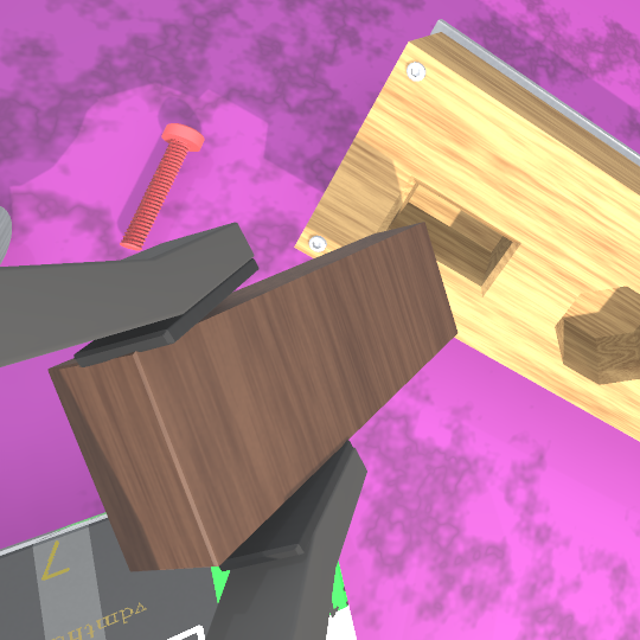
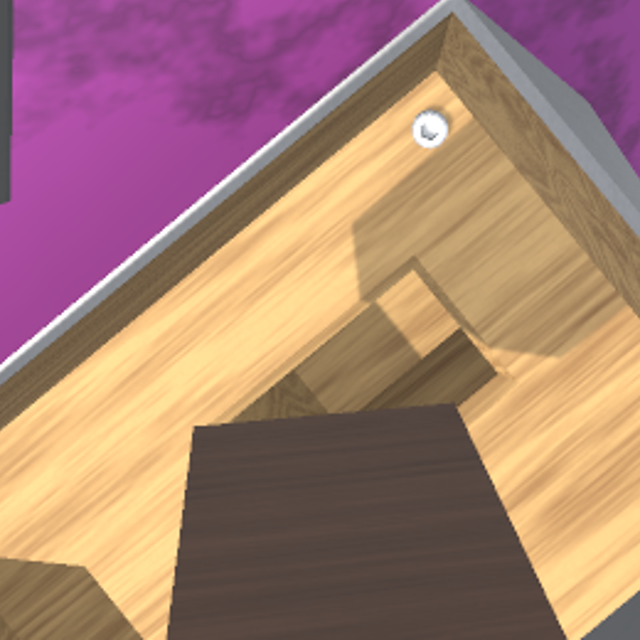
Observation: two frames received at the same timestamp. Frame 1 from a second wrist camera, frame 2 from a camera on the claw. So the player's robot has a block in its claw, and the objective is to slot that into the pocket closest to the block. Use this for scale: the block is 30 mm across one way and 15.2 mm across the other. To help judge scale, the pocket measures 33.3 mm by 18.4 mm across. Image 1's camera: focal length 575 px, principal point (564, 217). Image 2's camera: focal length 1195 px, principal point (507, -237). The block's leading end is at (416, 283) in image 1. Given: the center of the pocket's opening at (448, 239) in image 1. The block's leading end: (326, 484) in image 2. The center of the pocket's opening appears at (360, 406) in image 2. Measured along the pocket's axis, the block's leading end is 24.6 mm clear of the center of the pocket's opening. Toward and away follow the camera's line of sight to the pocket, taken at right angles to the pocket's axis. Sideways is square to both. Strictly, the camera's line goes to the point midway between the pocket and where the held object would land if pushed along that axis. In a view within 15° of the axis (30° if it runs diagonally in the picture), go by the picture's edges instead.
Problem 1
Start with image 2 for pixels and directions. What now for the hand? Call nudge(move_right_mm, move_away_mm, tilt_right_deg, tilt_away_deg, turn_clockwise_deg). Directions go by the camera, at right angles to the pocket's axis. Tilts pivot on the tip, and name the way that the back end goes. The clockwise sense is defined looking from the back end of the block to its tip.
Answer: nudge(1.7, 3.6, -10, 12, -40)
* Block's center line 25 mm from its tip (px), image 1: (362, 318)
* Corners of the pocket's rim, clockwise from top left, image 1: (414, 184), (512, 244), (480, 289), (384, 233)
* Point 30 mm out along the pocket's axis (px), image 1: (424, 286)
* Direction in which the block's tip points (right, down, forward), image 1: [0.22, -0.20, 0.95]
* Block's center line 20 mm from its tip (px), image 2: (338, 566)
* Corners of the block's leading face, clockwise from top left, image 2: (193, 425), (454, 401), (455, 541), (189, 572)
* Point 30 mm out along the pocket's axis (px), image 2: (324, 548)
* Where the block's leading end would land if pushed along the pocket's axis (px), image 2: (355, 377)
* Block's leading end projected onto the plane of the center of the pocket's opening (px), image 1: (436, 244)
